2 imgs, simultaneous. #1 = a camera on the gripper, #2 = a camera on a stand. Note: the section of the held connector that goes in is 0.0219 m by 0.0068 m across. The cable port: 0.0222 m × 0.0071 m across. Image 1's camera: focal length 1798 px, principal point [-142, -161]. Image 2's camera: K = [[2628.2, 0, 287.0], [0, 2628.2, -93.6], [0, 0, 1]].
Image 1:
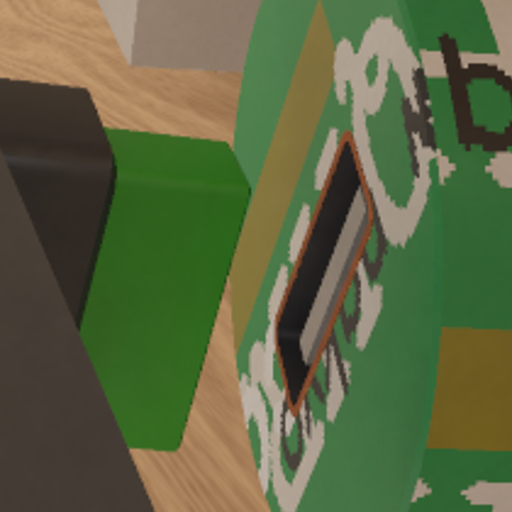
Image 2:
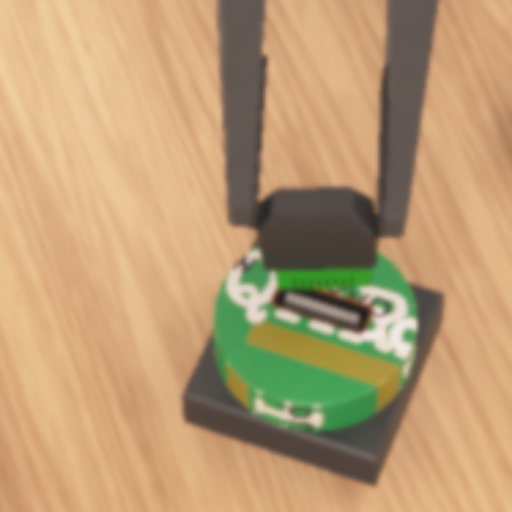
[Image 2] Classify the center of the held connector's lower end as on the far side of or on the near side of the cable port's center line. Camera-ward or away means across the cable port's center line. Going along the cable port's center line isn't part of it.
far side
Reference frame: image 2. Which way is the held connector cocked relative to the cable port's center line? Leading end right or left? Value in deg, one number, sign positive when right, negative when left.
5.4
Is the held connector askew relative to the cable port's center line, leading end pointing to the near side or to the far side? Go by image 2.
near side
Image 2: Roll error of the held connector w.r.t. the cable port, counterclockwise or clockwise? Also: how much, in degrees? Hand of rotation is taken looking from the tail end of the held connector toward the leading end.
counterclockwise, 18.5°
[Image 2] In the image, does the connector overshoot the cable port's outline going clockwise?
No.
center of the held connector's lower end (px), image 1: [202, 298]
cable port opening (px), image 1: [320, 278]
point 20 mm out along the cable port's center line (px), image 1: [40, 264]
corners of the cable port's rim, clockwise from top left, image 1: [348, 134], [371, 216], [293, 412], [275, 331]
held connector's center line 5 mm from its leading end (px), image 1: [133, 290]
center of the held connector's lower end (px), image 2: [325, 276]
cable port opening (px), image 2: [322, 306]
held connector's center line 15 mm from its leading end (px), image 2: [318, 238]
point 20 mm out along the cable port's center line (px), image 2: [321, 258]
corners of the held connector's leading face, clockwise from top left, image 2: [278, 265], [373, 263], [372, 288], [276, 290]
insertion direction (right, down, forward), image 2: [0.01, 0.65, 0.76]
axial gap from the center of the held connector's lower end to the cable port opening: 8.8 mm
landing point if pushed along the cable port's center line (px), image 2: [325, 297]
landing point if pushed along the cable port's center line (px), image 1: [327, 303]
